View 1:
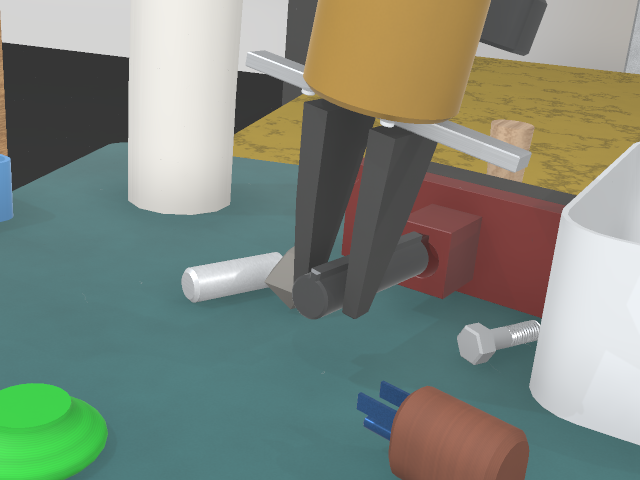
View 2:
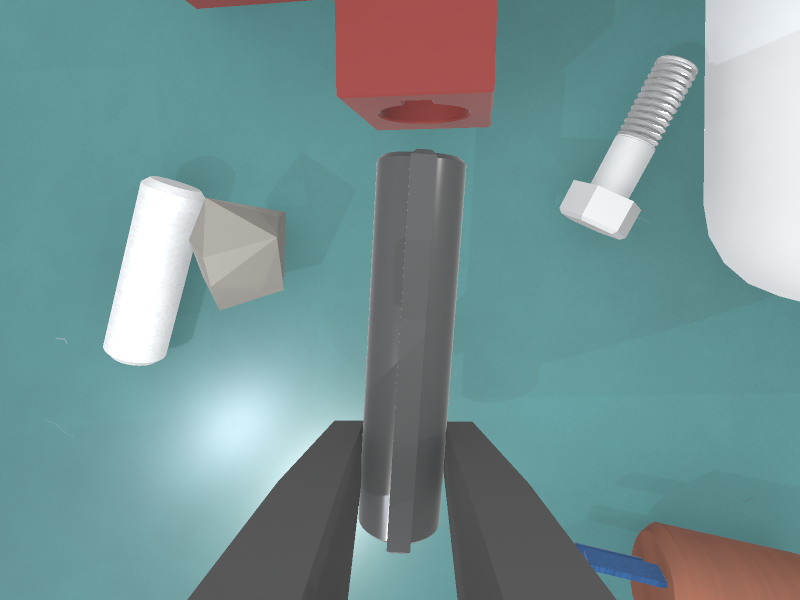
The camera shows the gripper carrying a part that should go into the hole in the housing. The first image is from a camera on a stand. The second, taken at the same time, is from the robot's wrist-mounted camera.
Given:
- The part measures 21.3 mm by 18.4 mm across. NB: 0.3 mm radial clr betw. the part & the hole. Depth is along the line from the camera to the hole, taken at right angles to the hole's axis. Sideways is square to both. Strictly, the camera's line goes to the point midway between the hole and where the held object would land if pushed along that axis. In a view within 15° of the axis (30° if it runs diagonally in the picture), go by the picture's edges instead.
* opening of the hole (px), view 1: [420, 258]
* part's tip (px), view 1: [412, 255]
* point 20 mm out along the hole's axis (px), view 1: [400, 270]
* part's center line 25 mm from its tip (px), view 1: [383, 267]
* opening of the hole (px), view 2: [424, 114]
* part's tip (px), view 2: [421, 158]
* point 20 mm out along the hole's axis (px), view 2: [423, 211]
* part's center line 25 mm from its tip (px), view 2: [414, 279]
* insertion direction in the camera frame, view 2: [0.00, -0.99, -0.16]
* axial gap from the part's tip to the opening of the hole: 9.4 mm
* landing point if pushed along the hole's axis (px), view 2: [422, 110]
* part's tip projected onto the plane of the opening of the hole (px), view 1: [421, 250]

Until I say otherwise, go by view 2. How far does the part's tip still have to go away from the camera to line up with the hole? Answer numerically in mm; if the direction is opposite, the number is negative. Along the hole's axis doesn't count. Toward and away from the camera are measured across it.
4.2

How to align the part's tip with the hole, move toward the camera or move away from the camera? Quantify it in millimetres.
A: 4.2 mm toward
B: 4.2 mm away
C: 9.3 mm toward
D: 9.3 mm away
B

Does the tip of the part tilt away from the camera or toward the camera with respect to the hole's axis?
away

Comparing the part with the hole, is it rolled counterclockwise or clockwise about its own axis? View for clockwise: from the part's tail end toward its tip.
clockwise

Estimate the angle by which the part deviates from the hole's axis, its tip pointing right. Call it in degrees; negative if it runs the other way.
3

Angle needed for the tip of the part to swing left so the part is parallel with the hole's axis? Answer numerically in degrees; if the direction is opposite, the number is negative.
3
